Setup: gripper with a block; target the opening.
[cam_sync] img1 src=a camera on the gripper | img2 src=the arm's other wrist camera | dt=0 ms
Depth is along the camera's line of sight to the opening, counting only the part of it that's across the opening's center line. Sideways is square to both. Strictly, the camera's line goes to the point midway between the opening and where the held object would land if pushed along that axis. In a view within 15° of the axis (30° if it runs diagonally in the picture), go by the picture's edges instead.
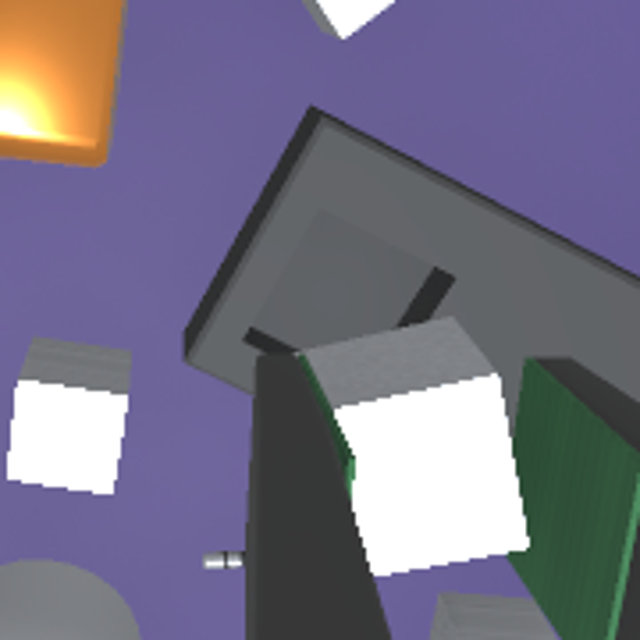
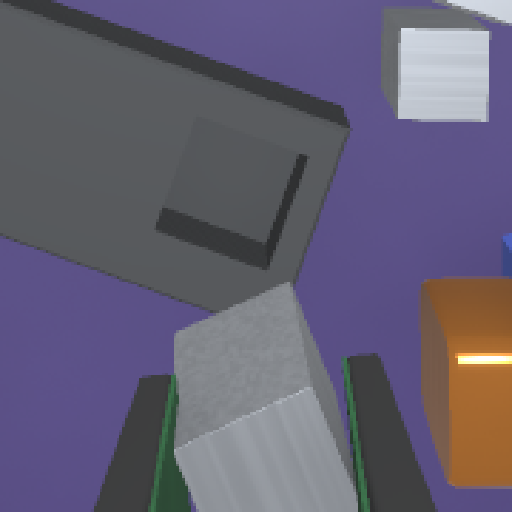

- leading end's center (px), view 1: (386, 408)
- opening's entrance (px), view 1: (347, 310)
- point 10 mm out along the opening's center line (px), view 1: (356, 328)
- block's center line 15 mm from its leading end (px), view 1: (403, 450)
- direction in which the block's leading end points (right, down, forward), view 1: [0.13, -0.31, 0.94]
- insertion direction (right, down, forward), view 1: [0.07, -0.38, 0.92]
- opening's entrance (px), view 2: (231, 193)
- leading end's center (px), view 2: (255, 362)
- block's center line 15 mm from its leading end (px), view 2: (263, 431)
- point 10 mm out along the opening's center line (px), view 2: (231, 212)
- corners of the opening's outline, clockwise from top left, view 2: (196, 115), (309, 156), (267, 271), (154, 230)
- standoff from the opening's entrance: 56.1 mm
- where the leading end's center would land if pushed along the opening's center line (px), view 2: (251, 210)
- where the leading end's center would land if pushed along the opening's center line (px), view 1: (325, 286)

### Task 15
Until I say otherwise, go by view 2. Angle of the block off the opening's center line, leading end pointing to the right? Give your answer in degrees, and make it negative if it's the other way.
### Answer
-4

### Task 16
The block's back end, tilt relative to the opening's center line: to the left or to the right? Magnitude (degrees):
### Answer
4 degrees right

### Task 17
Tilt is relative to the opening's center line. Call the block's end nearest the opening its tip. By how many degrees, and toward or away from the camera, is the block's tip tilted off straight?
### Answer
3 degrees, toward the camera.

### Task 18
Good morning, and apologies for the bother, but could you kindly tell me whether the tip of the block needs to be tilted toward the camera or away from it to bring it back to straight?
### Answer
Away

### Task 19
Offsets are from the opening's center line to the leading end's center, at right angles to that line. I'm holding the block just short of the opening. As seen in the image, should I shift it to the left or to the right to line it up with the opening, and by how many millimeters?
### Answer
To the left, 4.5 mm

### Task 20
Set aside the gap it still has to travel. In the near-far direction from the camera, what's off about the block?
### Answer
It's too far from the camera.

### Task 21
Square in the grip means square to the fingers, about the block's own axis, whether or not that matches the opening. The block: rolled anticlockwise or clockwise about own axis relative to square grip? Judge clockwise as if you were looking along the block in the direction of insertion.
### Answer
anticlockwise
